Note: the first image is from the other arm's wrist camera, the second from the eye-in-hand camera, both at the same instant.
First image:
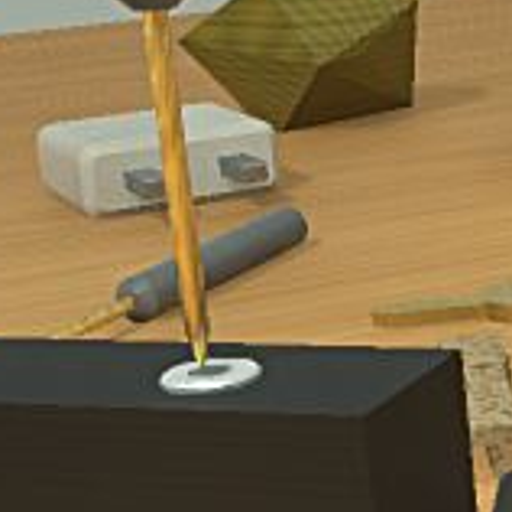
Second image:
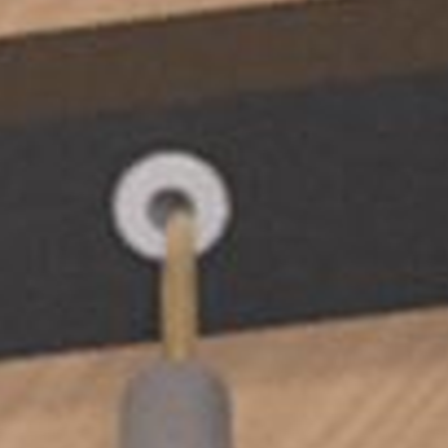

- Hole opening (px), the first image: (210, 370)
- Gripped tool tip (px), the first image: (202, 366)
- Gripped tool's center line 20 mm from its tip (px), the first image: (178, 186)
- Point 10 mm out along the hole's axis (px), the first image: (198, 281)
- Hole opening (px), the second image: (171, 210)
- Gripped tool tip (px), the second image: (181, 211)
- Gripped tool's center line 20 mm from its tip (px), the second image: (179, 297)
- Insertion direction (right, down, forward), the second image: [-0.01, -0.36, 0.93]
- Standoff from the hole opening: 0 mm
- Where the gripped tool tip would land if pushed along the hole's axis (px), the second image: (181, 210)
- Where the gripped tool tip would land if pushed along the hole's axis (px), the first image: (202, 370)

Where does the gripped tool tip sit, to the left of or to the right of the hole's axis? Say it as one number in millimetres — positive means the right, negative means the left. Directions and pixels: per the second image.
+1

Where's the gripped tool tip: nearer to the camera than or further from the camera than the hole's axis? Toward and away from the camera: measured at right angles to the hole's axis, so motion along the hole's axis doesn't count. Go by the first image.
Further

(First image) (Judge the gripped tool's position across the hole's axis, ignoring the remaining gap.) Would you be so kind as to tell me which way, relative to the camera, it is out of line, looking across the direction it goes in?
Away from the camera

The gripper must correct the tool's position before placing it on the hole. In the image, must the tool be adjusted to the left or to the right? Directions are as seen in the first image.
To the right

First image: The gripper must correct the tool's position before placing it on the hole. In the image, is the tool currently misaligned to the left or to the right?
To the left
